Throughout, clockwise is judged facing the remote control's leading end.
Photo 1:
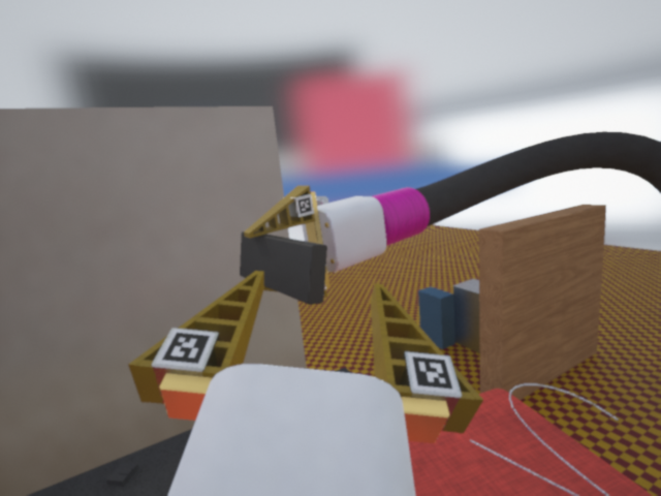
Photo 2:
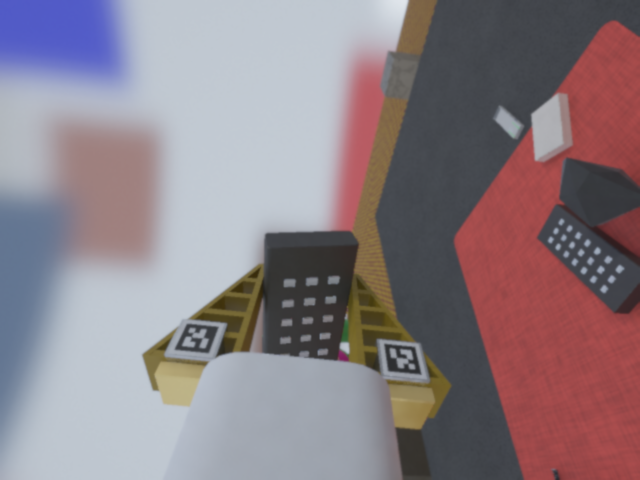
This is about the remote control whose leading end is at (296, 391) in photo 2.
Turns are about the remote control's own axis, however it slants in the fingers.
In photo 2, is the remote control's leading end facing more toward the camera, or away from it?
Away
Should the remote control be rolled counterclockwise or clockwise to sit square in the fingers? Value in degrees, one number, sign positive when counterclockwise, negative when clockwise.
16
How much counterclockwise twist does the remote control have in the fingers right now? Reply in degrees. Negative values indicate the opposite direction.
-16
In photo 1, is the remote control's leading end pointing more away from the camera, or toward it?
Toward
